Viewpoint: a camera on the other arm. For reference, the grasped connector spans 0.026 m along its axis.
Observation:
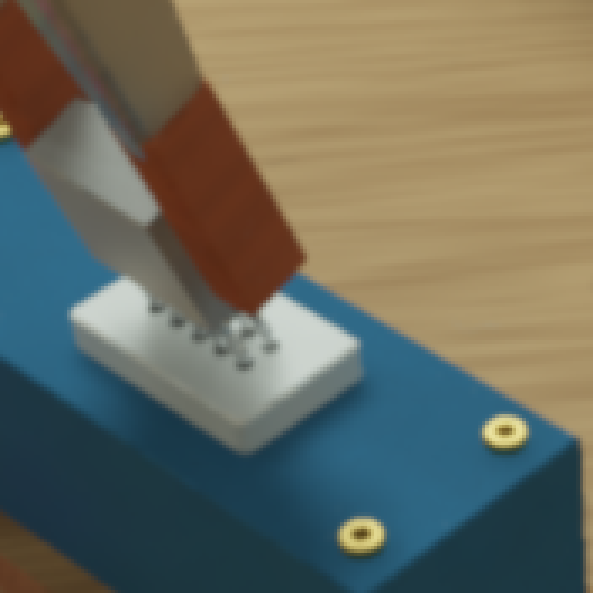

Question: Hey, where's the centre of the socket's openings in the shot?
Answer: [212, 326]
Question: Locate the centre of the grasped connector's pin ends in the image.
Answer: [211, 318]
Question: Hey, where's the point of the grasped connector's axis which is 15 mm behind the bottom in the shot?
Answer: [155, 230]
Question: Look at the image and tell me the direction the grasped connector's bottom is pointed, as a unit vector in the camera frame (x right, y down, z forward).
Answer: [0.25, 0.42, 0.87]
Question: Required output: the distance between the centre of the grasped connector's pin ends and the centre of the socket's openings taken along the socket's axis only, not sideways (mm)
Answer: 1
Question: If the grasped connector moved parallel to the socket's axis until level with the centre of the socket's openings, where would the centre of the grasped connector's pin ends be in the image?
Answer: [212, 326]
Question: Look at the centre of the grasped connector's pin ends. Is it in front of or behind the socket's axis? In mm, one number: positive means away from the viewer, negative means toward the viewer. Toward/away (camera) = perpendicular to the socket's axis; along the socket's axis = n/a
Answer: 0
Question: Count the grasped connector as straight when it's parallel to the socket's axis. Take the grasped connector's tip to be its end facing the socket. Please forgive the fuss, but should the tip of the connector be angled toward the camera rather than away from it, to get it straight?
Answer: Yes
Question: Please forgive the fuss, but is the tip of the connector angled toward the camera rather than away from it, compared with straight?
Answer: No
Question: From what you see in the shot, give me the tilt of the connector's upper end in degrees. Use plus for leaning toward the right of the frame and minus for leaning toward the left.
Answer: -15°
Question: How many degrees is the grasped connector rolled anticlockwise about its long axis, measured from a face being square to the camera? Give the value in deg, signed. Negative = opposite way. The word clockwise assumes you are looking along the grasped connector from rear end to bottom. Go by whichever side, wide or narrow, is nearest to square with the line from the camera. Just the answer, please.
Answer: 19
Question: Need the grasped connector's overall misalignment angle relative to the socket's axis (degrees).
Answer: 20
